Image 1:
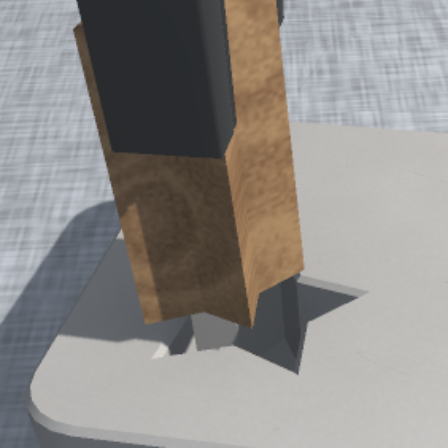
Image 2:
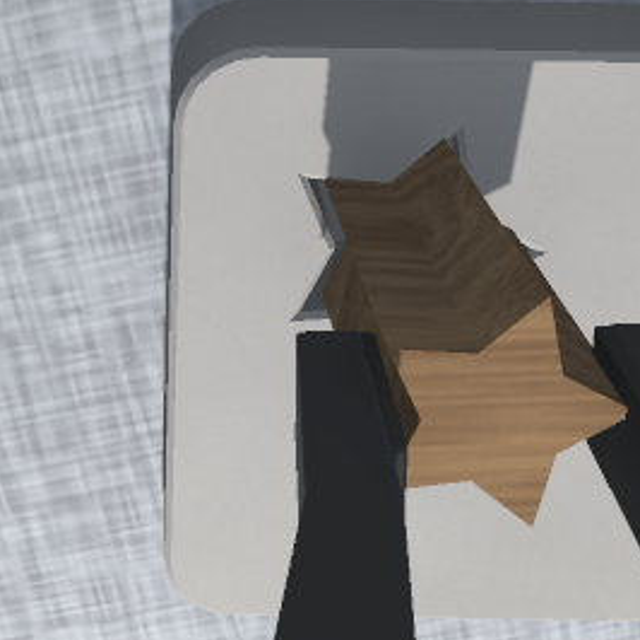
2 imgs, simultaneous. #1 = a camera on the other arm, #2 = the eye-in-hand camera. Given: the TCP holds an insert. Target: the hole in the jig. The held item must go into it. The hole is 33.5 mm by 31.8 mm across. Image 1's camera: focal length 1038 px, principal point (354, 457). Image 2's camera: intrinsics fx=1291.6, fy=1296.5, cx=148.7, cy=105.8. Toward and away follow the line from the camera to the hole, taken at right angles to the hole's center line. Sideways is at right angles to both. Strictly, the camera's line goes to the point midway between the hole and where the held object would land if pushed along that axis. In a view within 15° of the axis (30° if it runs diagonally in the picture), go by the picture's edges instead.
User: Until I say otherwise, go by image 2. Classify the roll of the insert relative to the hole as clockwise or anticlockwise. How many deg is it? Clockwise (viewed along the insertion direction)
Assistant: anticlockwise, 3°
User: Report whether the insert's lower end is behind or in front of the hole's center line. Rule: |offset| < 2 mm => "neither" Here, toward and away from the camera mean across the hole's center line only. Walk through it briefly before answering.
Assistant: Image 2: tip at (407, 233), hole at (406, 250)
Image 1: tip at (216, 282), hole at (250, 303)
Let g be the gap along the axis, d the offset away from image 2's camera, and s the offset to the right in image 2
s ≈ 0.9 mm
In image 2 it looks -2.1 mm out along the axis: 0.49 g + 0.87 d = -2.1
In image 1 it looks 3.7 mm out along the axis: 0.8 g + 0.06 d + 0.6 s = 3.7
Solving: g = 4.3 mm, d = -4.8 mm
Answer: in front
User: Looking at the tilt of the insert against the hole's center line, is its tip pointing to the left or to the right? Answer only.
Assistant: left
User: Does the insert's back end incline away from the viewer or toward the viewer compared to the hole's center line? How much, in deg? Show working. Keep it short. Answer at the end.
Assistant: Tip at (407, 233)
30 mm back along its center line: (462, 345)
If it were straight, that would be at (457, 355)
The difference has a component of 6.4 px toward the viewer
At about 7.71 px/mm, that's 6.4 / 7.71 = 0.8 mm
Its back end leans asin(0.8 / 30) = 2° that way, so its tip points away from the viewer
Answer: toward, 2°
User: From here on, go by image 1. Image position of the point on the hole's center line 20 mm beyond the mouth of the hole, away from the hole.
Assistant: (237, 193)
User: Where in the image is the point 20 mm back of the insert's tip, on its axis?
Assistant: (195, 166)
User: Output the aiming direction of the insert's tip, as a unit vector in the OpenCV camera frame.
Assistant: [0.06, 0.71, 0.70]
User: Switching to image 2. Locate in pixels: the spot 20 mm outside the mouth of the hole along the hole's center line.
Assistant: (436, 326)
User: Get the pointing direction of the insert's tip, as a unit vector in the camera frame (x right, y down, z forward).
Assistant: [-0.02, -0.32, 0.95]
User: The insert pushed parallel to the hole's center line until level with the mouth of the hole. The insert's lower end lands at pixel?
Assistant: (401, 218)
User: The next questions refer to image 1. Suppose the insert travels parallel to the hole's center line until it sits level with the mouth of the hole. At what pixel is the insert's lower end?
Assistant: (219, 304)
